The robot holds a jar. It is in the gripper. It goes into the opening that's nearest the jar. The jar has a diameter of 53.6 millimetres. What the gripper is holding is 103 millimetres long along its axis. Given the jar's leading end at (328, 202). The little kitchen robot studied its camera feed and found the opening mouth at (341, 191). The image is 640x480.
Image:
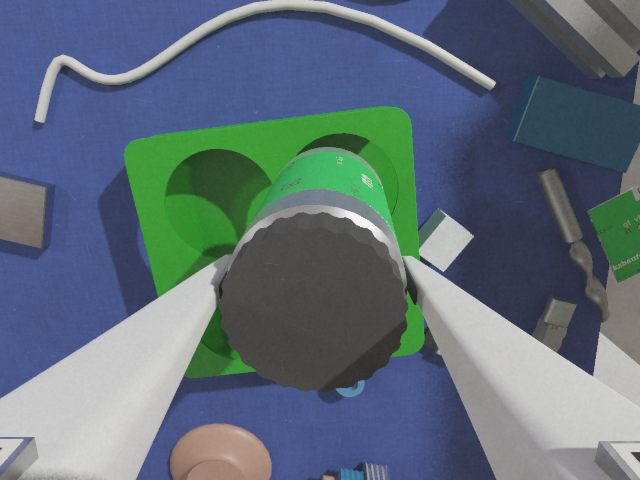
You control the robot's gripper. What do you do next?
Tilt the jar's tail end 3° right and 5° toward the top of the picture, pivoting on its leading end. Move the jar 7.5 mm right. Then slide it straight in.
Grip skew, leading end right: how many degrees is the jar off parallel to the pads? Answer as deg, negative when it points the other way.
3
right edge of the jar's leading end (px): (380, 203)
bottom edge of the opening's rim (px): (340, 246)
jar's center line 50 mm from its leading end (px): (322, 241)
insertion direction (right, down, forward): [0.00, -0.30, 0.95]
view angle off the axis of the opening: 12°
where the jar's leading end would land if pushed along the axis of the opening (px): (327, 191)
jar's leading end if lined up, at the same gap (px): (343, 203)
